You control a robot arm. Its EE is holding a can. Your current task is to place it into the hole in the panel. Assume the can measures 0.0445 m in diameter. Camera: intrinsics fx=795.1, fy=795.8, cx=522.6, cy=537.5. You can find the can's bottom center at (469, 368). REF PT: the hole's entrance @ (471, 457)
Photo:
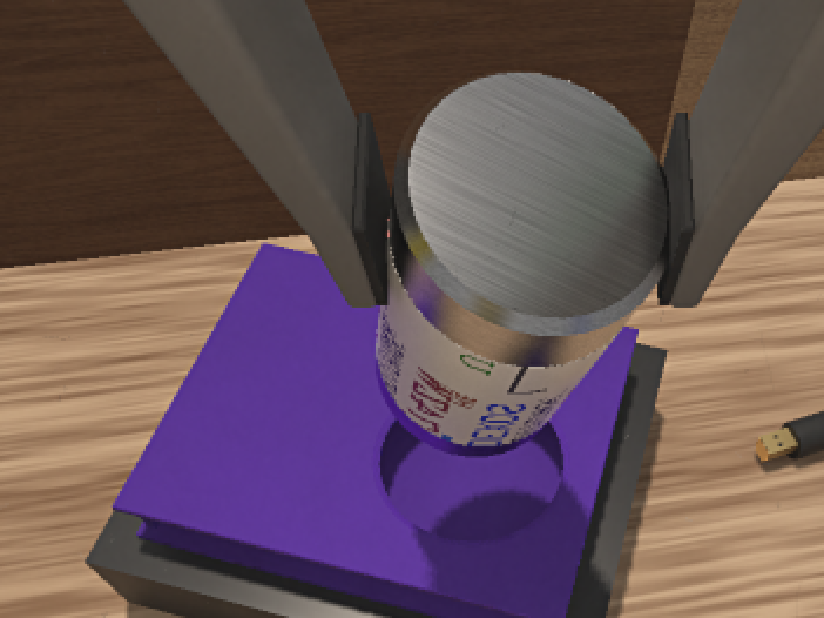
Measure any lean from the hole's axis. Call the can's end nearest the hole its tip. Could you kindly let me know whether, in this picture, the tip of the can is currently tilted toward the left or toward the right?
The tip is tilted toward the left.
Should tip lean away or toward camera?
toward
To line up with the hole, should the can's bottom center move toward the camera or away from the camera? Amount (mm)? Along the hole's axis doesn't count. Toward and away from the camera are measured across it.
5.0 mm away
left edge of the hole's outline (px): (379, 459)
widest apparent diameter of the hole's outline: 184 px
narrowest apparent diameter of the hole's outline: 156 px
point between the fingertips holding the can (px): (523, 254)
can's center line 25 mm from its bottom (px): (488, 322)
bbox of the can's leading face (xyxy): [383, 289, 552, 451]
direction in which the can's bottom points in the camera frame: [-0.22, 0.17, 0.96]
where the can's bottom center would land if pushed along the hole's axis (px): (473, 471)
